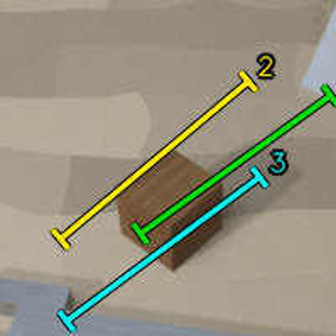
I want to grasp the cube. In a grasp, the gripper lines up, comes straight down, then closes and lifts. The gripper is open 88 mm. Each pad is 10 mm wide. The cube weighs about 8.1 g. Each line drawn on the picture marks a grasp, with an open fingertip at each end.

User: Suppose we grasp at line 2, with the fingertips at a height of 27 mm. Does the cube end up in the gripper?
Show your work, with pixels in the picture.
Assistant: Open fingertips: (60, 239) and (248, 81)
Way in: clear.
Between the pads: nothing. They close 3 mm short of it.
Answer: No.
